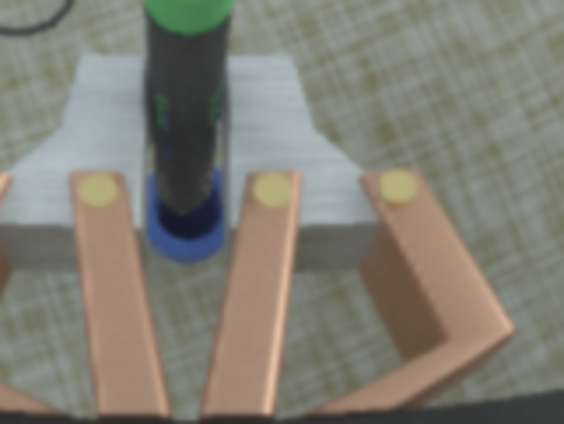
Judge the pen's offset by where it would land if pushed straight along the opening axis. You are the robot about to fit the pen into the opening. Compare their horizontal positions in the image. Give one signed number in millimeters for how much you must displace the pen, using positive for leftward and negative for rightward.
-1.3 mm
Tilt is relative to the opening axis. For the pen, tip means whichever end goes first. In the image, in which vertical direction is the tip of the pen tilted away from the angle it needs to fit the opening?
Down
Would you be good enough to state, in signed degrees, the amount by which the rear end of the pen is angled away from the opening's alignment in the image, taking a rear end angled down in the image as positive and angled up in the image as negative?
-12°
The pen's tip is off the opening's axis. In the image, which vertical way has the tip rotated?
Down
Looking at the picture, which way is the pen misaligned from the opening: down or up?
Down
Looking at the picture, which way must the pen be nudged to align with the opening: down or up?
Up
